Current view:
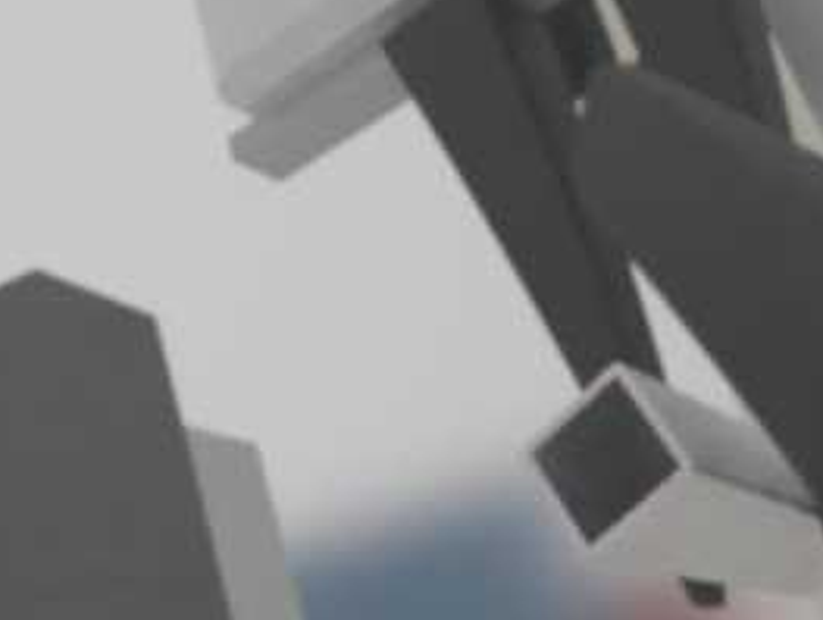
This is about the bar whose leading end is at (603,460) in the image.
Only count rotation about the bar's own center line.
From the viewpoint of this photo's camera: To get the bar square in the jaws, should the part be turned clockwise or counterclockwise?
clockwise
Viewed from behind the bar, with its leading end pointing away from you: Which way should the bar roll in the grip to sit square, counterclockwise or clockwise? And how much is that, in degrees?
counterclockwise, 18 deg
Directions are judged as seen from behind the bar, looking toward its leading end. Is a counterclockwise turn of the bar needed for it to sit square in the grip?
yes
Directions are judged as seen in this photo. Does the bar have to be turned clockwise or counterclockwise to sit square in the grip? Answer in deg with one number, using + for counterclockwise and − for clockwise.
-18
